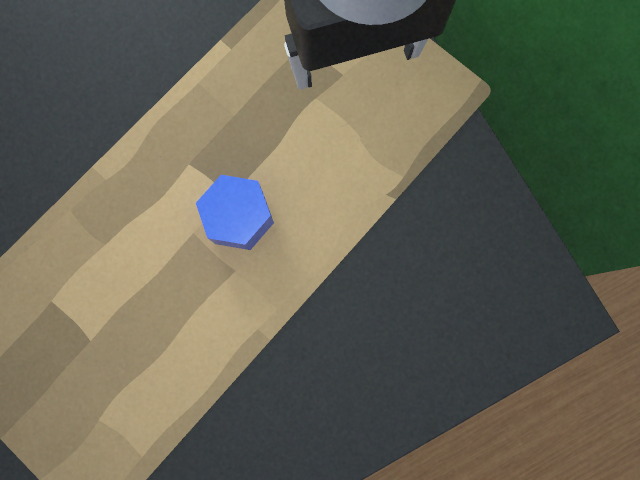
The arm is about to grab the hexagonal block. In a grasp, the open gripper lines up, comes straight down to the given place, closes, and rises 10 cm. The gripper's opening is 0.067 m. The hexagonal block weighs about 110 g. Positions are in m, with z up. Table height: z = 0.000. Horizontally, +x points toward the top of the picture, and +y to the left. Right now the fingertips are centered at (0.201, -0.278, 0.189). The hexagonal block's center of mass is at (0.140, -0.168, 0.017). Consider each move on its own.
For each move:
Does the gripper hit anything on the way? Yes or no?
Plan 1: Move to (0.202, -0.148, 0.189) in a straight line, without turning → No
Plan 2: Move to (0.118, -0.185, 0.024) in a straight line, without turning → Yes
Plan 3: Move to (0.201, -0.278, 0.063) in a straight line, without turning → No
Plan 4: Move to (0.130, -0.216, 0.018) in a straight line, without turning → Yes
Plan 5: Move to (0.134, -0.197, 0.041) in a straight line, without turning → No
